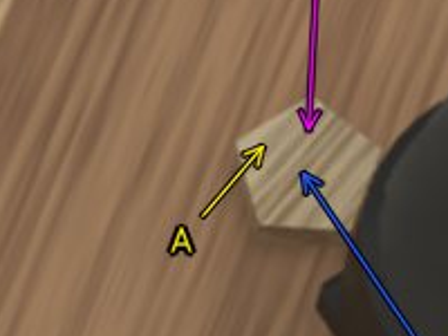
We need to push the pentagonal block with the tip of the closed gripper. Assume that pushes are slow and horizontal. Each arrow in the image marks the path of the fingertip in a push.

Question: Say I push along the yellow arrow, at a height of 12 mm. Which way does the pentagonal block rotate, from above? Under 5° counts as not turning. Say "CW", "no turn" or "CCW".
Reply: CW
